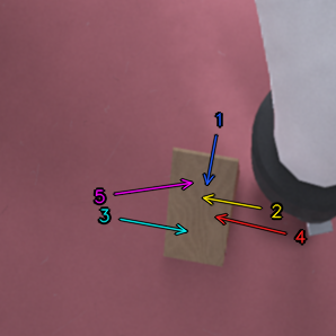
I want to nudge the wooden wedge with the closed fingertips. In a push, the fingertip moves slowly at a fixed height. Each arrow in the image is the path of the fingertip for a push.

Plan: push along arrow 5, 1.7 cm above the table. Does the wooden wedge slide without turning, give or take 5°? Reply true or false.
false

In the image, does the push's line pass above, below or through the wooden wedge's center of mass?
Above it

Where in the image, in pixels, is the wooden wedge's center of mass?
[203, 197]

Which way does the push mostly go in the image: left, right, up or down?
right

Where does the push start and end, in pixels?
From [114, 194] to [191, 183]
